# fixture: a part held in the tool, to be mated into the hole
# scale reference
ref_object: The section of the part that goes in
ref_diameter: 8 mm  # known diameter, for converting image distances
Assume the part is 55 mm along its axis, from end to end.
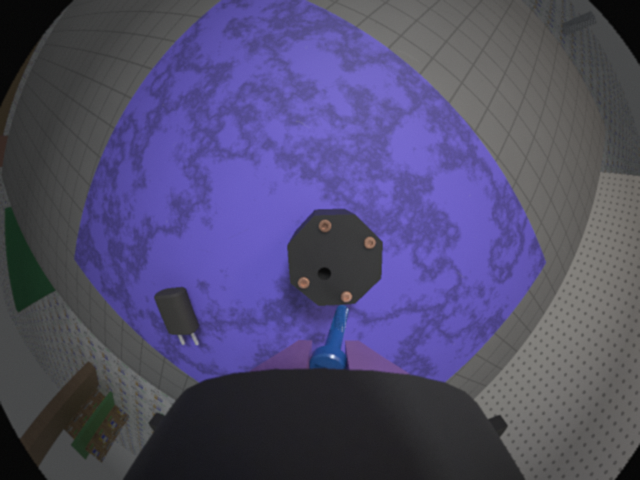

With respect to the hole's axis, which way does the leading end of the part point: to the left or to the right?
Right
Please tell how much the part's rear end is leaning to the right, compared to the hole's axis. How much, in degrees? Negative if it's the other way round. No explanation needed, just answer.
-11.9
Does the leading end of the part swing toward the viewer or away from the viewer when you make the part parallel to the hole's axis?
Toward
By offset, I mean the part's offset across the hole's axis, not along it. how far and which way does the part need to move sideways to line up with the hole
7 mm left
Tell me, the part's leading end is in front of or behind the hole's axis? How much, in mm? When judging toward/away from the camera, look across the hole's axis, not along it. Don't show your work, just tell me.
Behind, 22 mm
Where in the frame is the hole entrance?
[324, 273]
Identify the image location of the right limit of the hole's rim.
[331, 272]
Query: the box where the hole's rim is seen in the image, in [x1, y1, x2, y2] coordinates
[317, 267, 331, 280]
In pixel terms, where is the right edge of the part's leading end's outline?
[348, 309]
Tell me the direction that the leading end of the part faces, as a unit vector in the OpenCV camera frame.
[0.16, -0.20, 0.97]
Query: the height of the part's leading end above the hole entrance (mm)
9 mm
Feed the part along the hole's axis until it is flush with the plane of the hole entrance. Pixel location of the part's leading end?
[340, 303]
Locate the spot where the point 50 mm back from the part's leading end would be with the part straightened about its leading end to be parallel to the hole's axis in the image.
[355, 367]
